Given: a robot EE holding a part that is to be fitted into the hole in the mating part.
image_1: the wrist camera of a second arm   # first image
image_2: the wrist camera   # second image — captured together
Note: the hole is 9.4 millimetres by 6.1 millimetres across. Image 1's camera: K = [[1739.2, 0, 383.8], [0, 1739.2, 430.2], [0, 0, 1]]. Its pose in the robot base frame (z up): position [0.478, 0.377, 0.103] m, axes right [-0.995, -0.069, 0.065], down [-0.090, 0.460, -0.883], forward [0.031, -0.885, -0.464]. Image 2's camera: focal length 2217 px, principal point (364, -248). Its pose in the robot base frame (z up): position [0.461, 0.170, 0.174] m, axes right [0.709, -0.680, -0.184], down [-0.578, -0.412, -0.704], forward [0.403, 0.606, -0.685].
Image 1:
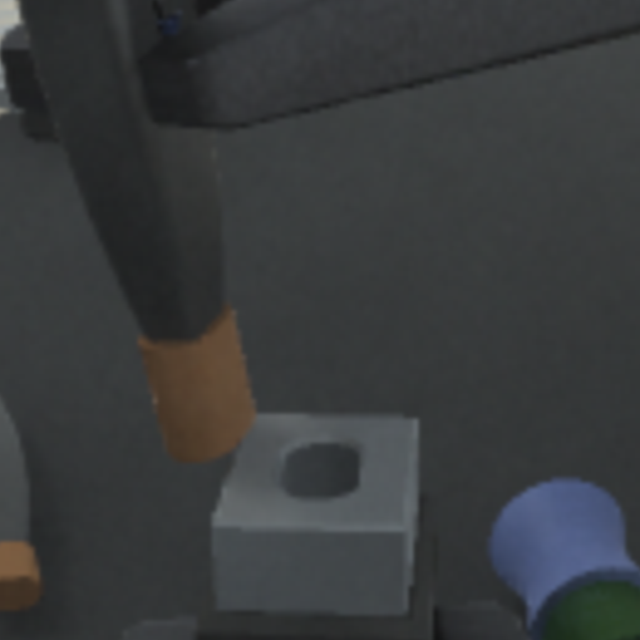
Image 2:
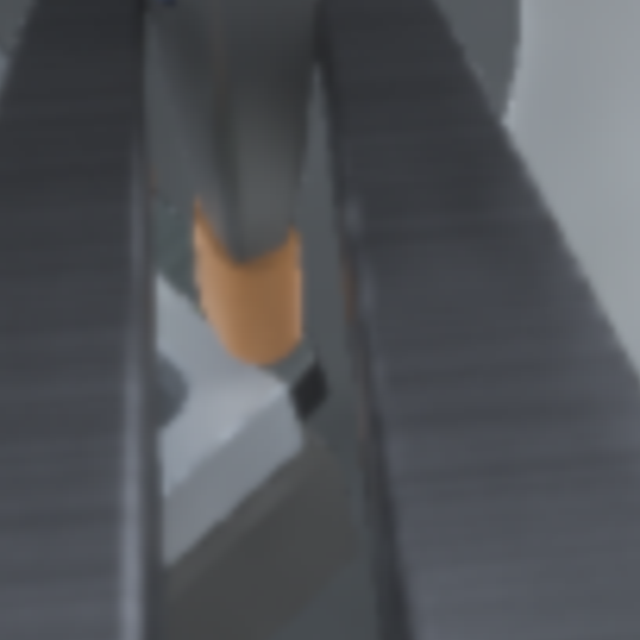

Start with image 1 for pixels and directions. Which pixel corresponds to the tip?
(212, 435)

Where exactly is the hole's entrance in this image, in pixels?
(320, 466)

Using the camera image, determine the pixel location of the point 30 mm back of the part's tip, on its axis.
(125, 70)

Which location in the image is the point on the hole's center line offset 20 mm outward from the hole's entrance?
(313, 226)

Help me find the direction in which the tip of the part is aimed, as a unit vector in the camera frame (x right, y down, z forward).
[0.17, 0.88, 0.45]

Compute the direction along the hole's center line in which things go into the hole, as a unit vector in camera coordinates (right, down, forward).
[0.01, 0.88, 0.47]

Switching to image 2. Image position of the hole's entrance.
(130, 378)

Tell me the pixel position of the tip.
(251, 317)

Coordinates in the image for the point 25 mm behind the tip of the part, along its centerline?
(233, 62)

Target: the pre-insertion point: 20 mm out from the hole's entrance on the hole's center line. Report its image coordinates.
(65, 205)

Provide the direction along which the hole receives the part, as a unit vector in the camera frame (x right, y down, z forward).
[0.14, 0.75, 0.65]

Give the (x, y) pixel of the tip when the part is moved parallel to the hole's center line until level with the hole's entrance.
(253, 323)

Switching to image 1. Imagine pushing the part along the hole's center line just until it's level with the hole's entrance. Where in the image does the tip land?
(212, 442)

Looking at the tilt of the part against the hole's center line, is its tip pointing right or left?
Right

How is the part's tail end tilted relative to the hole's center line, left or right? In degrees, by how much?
Left, 9 deg

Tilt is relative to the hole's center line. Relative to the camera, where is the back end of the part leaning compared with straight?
Away from the camera

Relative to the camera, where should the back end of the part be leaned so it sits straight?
Toward the camera

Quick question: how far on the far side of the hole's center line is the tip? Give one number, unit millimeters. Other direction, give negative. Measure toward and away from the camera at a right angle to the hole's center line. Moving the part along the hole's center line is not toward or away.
4.6

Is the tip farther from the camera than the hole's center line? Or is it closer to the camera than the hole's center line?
Farther

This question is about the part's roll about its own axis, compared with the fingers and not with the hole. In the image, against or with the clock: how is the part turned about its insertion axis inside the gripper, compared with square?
against the clock

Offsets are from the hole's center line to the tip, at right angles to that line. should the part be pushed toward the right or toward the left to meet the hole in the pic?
toward the right

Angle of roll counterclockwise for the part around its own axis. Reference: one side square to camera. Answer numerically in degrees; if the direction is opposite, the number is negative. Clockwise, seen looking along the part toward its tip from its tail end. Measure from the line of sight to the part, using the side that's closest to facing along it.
-30

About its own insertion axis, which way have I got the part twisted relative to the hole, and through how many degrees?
Clockwise, through 15 degrees.

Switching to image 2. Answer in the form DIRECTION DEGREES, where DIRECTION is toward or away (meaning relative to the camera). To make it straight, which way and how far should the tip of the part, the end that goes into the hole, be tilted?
away 3

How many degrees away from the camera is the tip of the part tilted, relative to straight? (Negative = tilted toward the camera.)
-3°
